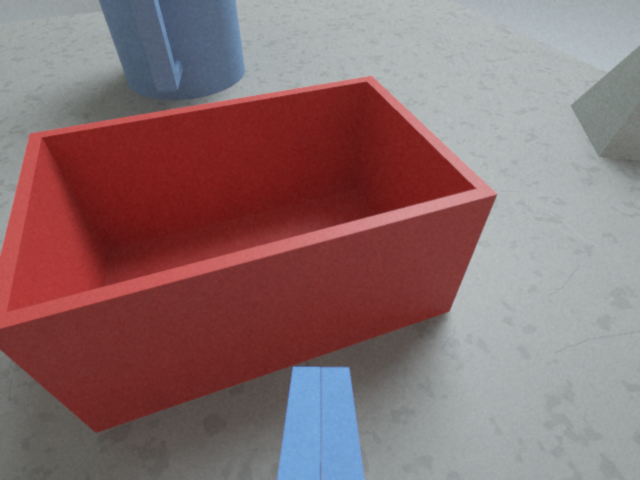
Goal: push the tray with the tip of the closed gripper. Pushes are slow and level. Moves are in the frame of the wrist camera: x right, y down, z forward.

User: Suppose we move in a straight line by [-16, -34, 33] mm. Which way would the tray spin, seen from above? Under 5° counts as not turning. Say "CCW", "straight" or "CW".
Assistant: straight

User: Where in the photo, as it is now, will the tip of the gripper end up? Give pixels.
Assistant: [266, 243]
